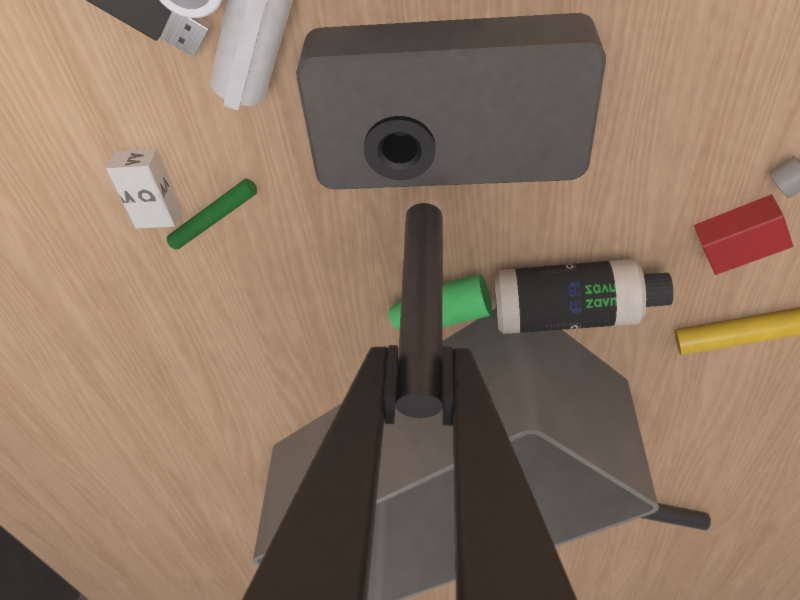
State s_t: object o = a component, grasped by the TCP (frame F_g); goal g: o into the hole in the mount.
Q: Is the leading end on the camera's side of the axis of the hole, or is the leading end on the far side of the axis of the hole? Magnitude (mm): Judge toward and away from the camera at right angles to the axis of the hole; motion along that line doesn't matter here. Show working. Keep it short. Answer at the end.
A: Leading end at (424, 216), hole at (399, 151)
Gap along the axis ≈ 25.3 mm
Pushed straight in, it lands at (424, 168)
Its miss has a component of 16.8 px away from the camera
Scale that way ≈ 2.47 px/mm
Offset = 16.8 / 2.47 = 6.8 mm
So: far side, 6.8 mm

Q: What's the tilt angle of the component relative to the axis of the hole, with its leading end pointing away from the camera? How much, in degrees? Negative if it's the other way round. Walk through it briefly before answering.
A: If it were straight, the component would be seen about 40° from end-on
It's seen about 43° from end-on
Its back end leans 43 - 40 = 3° away from the camera, so its leading end points towards the camera
So: -3

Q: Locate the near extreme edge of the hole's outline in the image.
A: (399, 135)

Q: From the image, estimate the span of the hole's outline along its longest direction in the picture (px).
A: 36 px

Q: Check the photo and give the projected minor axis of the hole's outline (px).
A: 30 px

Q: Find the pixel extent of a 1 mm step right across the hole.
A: 3.0

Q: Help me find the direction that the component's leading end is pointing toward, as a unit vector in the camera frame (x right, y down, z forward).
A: [0.04, -0.77, 0.64]

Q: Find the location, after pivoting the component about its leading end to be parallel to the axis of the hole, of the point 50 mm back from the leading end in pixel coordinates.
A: (423, 339)

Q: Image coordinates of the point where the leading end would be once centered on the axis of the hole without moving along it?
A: (397, 199)
